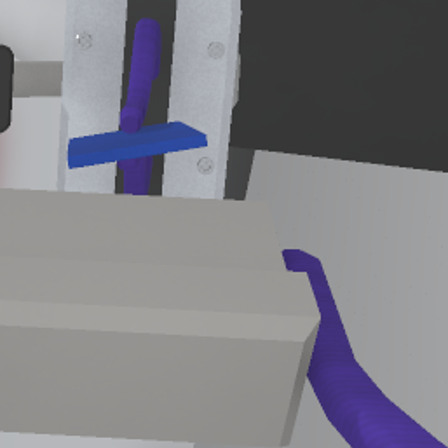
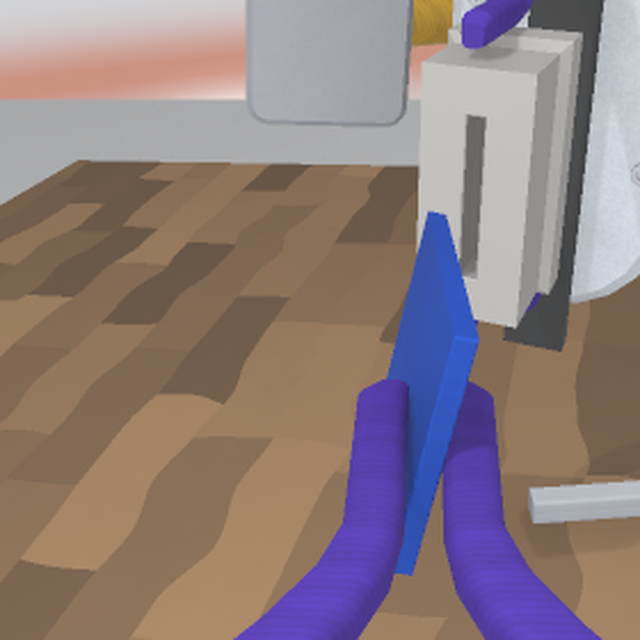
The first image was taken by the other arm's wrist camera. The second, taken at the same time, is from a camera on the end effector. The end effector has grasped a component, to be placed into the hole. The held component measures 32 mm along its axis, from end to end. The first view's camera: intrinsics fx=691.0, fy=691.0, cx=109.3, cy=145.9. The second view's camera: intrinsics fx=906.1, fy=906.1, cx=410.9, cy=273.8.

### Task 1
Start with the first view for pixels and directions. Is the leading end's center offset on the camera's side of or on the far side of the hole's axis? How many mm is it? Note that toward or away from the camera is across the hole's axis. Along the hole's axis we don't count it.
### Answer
far side, 2 mm
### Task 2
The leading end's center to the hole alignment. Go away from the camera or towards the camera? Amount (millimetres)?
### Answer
towards, 2 mm
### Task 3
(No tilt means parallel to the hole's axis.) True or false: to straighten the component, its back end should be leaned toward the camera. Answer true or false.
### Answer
true
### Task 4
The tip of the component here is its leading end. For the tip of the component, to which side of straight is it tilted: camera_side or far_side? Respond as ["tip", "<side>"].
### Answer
["tip", "camera_side"]
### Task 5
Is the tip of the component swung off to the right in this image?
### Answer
Yes.
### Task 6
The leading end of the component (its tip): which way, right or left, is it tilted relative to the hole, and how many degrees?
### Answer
Right, 4°
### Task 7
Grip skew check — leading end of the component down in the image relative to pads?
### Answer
no
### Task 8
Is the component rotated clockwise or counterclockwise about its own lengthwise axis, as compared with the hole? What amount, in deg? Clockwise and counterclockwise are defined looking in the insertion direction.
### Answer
clockwise, 11 deg
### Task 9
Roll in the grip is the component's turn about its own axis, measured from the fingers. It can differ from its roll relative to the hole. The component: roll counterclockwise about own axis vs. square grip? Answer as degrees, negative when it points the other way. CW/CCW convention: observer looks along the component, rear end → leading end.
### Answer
-13
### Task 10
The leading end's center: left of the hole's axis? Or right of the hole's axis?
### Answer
right
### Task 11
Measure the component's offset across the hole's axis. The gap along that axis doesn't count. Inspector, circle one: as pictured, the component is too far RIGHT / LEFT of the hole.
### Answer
Right
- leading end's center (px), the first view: (137, 151)
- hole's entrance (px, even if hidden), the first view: (115, 244)
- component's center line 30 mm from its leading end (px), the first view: (125, 135)
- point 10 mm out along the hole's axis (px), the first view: (117, 202)
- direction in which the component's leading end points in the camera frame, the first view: [0.05, 0.11, -0.99]
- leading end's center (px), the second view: (412, 307)
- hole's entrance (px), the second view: (471, 201)
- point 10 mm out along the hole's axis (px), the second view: (449, 226)
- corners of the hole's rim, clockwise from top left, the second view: (466, 116), (485, 118), (475, 279), (458, 276)
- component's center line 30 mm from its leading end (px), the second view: (430, 450)
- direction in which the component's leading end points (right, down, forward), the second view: [-0.05, -0.38, 0.92]
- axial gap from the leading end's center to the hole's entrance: 28 mm
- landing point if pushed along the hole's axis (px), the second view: (481, 222)
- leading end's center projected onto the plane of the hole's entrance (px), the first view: (137, 255)
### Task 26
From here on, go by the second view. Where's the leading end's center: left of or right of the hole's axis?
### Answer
right
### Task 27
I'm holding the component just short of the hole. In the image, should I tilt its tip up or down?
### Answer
Up
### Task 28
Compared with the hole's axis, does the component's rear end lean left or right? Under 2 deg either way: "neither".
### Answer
right
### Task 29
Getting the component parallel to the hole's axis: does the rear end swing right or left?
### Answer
left
